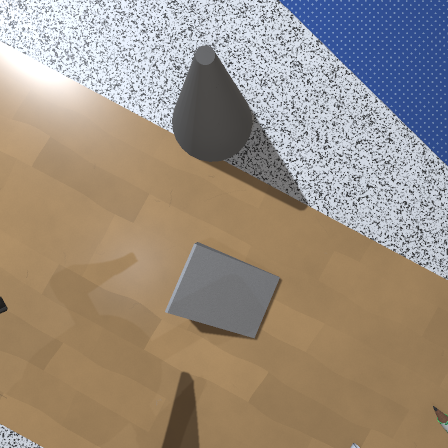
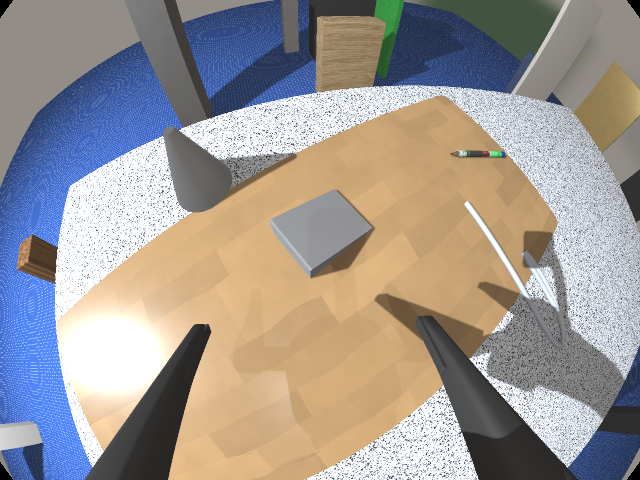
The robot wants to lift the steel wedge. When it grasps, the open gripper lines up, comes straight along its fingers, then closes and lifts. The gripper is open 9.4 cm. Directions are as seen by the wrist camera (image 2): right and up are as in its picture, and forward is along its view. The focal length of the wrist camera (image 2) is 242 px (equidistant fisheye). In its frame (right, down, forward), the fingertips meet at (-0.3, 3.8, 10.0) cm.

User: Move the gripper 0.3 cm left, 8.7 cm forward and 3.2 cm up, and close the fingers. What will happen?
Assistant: It slips out of the fingers as they lift.

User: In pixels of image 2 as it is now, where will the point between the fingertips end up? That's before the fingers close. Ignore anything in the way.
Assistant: (312, 247)

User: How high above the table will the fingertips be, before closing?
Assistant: 2.0 cm
